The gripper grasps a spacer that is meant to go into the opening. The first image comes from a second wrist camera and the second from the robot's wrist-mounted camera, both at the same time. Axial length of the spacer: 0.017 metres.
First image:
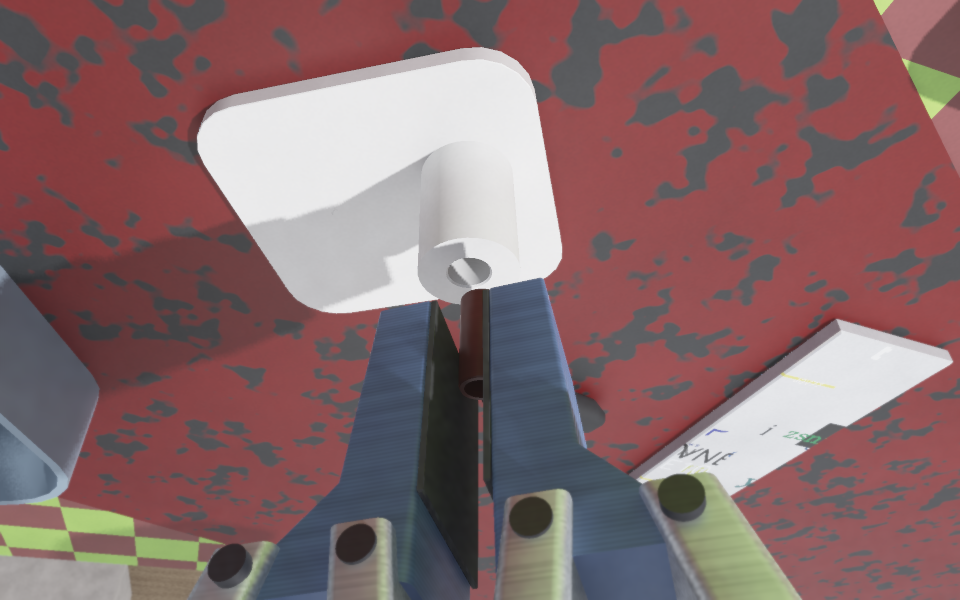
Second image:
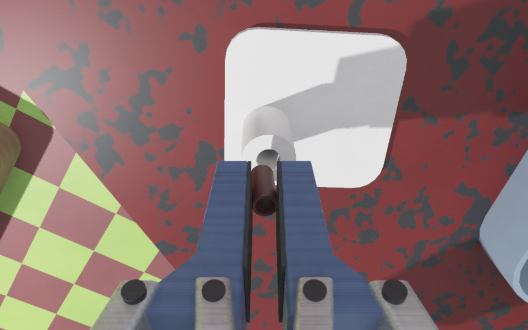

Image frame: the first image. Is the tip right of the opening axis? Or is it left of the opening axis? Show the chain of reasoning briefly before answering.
Tip at (482, 301), opening at (469, 273)
Gap along the axis ≈ 7.8 mm
Pushed straight in, it lands at (480, 267)
Its miss has a component of 11.9 px right
Scale that way ≈ 5.67 px/mm
Offset = 11.9 / 5.67 = 2.1 mm
Answer: right
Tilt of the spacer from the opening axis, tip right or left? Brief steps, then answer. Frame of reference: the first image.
Tip at (482, 301)
10 mm back along its center line: (481, 351)
If it were straight, that would be at (483, 350)
The difference has a component of 2.0 px left
At about 6.24 px/mm, that's 2.0 / 6.24 = 0.3 mm
Its rear end leans asin(0.3 / 10) = 2° that way, so its tip points right
Answer: right
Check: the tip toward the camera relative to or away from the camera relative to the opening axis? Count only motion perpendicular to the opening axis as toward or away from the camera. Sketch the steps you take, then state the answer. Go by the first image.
The first image: tip at (482, 301), opening at (469, 273)
The second image: tip at (261, 174), opening at (268, 159)
Let g be the gap along the axis, d the offset away from the first image's camera, and s the offset to the right in the first image
s ≈ 2.1 mm
In the first image it looks 4.9 mm out along the axis: 0.76 g + 0.65 d - 0.01 s = 4.9
In the second image it looks 4.4 mm out along the axis: 0.48 g - 0.83 d - 0.28 s = 4.4
Solving: g = 7.8 mm, d = -1.5 mm
Answer: toward
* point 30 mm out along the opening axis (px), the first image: (472, 423)
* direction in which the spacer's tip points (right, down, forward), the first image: [0.01, -0.79, 0.61]
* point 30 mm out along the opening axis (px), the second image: (272, 214)
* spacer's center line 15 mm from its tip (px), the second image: (264, 202)
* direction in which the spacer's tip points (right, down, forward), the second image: [-0.06, -0.49, 0.87]
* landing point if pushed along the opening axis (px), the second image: (261, 162)
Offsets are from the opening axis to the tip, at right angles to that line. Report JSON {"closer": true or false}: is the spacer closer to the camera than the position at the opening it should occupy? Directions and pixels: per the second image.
{"closer": false}
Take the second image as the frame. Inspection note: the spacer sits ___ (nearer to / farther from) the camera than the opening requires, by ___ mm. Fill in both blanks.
Farther from, 0.8 mm
